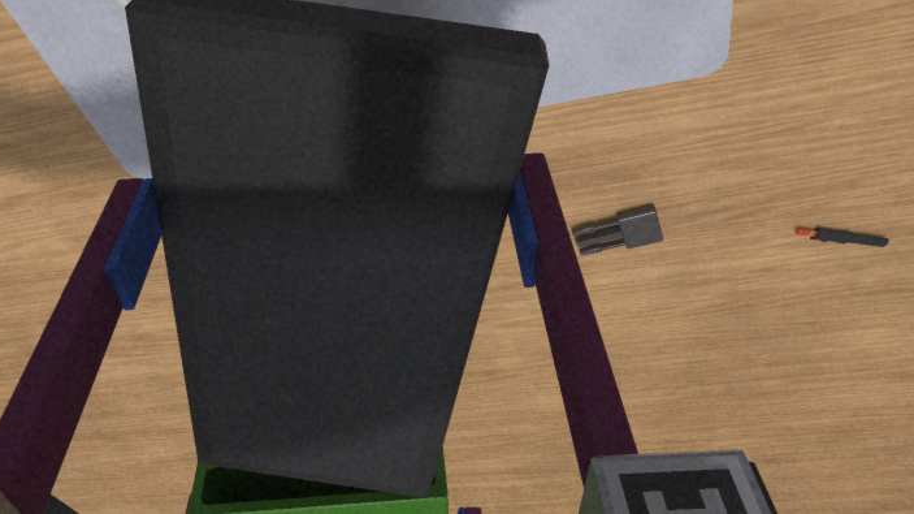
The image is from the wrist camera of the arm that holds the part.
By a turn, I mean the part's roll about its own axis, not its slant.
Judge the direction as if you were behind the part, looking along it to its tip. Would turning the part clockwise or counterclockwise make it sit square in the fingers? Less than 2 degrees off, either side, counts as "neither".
Counterclockwise
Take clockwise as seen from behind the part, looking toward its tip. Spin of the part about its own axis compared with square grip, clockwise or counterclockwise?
Clockwise
